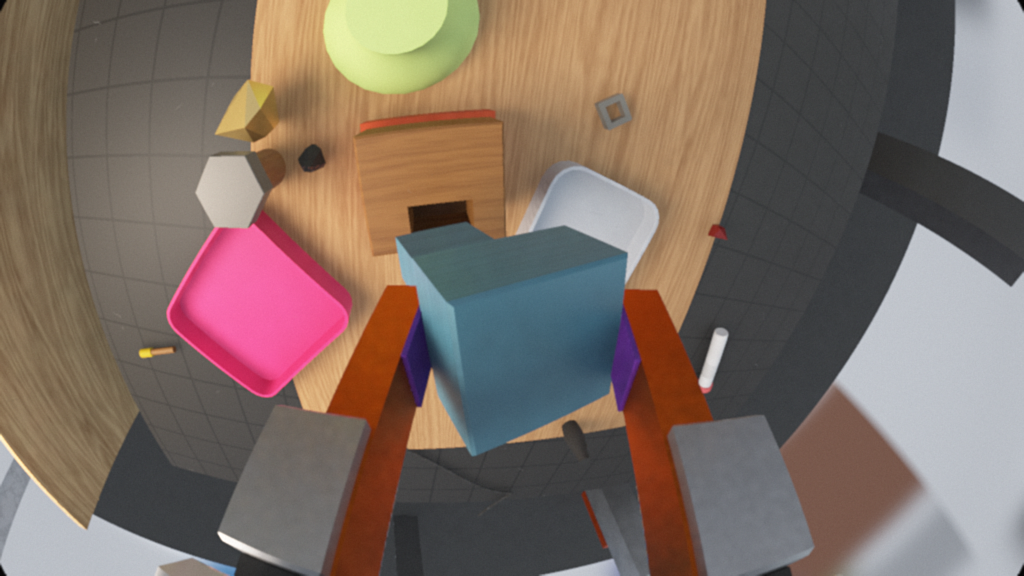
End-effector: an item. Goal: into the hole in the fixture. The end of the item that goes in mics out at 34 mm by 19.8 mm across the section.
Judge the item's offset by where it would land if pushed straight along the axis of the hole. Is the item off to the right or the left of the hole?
It's off to the left.
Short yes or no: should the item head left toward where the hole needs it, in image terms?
No
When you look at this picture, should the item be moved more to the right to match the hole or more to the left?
right
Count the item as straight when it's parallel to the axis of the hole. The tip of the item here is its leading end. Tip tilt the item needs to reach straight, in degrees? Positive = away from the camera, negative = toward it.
-4.6°
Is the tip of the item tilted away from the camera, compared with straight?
Yes
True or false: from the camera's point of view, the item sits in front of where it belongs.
False
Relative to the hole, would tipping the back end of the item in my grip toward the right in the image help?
No
